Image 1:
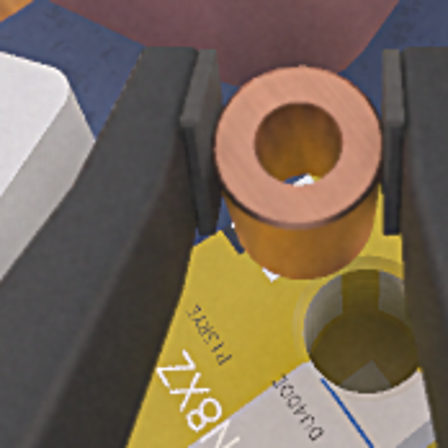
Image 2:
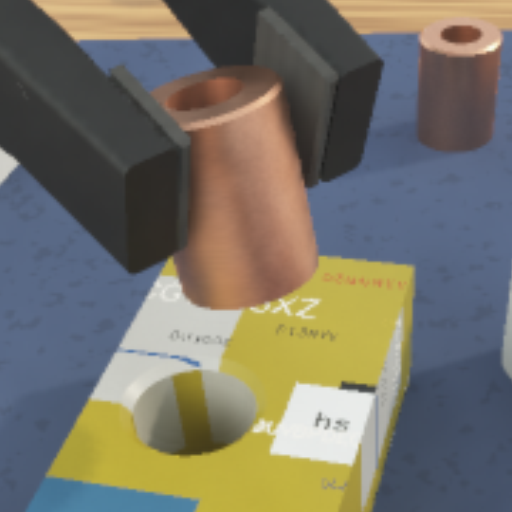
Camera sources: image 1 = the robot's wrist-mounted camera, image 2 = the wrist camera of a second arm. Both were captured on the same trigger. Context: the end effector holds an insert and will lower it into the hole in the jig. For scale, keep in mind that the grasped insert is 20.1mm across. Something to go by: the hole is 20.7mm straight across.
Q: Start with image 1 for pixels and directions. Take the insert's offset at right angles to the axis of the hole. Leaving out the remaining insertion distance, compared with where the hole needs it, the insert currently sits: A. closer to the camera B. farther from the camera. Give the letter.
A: B

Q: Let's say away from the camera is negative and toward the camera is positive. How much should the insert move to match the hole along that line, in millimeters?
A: +7.9 mm

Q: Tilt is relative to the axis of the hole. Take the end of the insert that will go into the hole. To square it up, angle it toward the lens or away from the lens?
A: Toward the lens

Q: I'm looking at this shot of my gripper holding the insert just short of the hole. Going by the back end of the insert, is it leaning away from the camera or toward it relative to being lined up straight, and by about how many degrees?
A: Toward the camera, 11°

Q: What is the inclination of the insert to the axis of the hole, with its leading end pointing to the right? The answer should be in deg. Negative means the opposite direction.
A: -1

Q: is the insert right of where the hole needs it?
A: no

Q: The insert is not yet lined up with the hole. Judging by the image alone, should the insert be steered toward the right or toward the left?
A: Toward the right

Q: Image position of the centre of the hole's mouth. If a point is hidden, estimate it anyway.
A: (367, 324)

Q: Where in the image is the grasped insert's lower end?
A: (304, 209)

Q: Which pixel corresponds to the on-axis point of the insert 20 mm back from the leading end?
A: (299, 157)

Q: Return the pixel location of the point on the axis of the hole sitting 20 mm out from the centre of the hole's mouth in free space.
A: (368, 270)

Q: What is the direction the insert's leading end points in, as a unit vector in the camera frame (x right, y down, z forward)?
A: [-0.03, 0.43, 0.90]

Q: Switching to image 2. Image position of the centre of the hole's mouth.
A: (192, 403)

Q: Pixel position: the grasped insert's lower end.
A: (250, 273)

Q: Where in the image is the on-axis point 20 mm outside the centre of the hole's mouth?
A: (174, 300)

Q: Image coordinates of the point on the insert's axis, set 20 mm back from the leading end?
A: (214, 132)

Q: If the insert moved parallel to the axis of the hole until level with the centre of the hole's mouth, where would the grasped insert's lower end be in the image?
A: (264, 401)

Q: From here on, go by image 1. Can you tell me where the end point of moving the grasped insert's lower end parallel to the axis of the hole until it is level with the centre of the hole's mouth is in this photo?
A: (312, 281)
